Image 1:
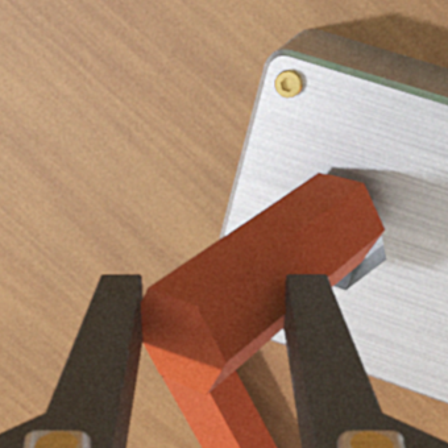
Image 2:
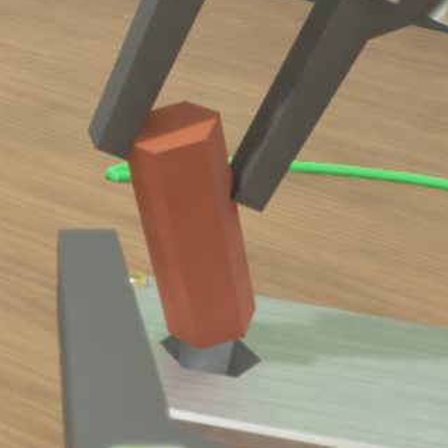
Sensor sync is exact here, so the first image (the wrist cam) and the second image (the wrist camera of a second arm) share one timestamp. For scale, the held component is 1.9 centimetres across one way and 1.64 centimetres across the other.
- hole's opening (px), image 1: [334, 242]
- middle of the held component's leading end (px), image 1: [340, 217]
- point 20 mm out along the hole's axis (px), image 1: [316, 284]
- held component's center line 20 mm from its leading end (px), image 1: [279, 264]
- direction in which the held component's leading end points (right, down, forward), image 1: [0.62, -0.46, 0.64]
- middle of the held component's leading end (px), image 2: [212, 320]
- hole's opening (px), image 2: [210, 351]
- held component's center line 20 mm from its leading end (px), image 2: [195, 243]
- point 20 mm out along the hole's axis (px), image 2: [229, 263]
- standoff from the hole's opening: 3.8 mm
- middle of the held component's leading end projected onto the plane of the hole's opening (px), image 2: [208, 336]
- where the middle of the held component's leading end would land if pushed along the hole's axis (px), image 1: [343, 210]
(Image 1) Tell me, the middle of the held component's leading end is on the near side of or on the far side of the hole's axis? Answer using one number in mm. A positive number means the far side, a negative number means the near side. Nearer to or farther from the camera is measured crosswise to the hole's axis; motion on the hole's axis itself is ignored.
-6.7
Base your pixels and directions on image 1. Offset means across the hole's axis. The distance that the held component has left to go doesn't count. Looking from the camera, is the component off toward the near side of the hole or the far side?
Near side
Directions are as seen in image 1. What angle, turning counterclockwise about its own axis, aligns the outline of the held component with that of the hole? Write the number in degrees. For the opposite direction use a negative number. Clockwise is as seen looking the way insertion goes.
-14
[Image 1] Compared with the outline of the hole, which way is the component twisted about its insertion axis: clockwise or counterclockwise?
It's twisted counterclockwise.
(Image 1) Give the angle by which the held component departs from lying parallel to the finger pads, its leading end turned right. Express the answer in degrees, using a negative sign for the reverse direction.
+38
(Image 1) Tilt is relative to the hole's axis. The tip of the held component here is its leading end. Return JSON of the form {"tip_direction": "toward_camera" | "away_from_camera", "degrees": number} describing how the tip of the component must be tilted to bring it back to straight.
{"tip_direction": "away_from_camera", "degrees": 15}
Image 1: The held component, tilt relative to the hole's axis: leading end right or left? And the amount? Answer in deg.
19° right
